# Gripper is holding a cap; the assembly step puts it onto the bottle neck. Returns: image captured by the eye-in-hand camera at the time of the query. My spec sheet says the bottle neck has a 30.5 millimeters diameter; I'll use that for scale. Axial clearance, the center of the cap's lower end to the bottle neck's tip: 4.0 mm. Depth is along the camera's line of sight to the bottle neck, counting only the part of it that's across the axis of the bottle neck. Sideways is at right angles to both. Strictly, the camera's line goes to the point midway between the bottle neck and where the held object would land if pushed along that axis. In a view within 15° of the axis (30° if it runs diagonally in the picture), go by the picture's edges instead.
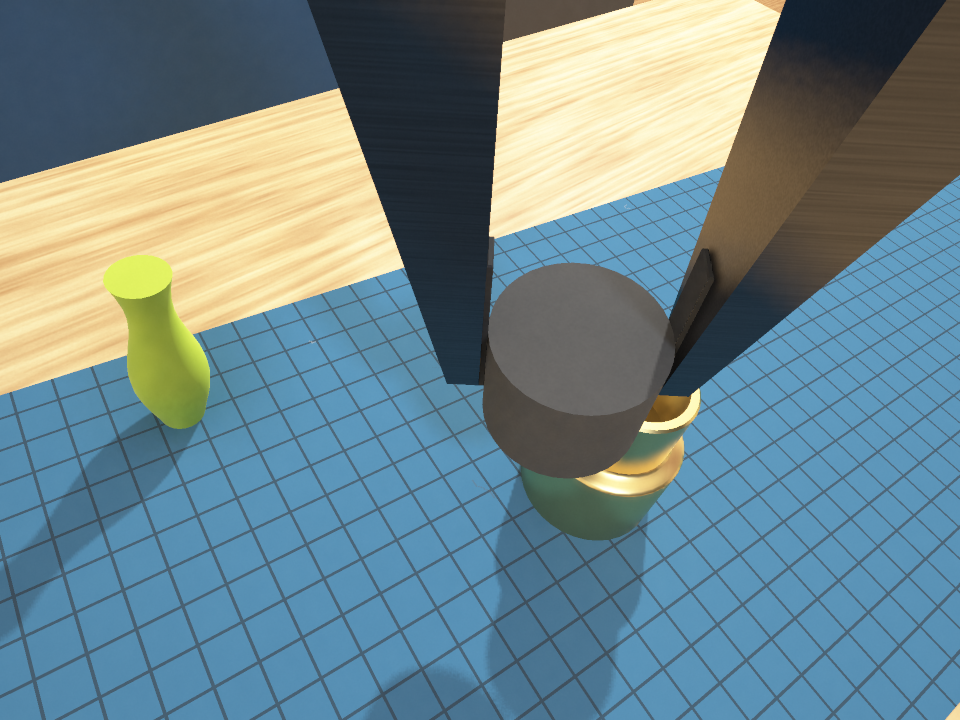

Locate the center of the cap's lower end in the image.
(560, 405)
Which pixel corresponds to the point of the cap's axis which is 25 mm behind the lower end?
(579, 341)
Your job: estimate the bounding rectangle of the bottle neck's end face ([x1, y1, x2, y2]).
[584, 335, 699, 430]
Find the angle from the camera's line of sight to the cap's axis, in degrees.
31°
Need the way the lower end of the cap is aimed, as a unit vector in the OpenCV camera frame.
[-0.04, 0.55, 0.84]
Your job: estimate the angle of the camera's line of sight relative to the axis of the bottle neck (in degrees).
44°
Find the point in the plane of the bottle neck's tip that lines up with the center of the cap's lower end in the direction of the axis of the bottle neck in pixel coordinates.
(556, 415)
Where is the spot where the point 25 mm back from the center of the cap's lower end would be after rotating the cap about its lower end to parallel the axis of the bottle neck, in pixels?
(593, 331)
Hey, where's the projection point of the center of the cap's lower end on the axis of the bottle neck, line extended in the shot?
(648, 369)
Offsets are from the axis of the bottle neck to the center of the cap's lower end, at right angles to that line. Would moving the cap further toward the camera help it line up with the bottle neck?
No
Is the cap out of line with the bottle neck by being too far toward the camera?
Yes
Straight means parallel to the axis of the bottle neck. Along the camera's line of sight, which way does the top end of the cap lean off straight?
Toward the camera
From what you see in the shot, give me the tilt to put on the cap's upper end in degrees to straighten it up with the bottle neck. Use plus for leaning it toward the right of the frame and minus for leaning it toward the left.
3°
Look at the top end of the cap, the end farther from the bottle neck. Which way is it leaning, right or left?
Left
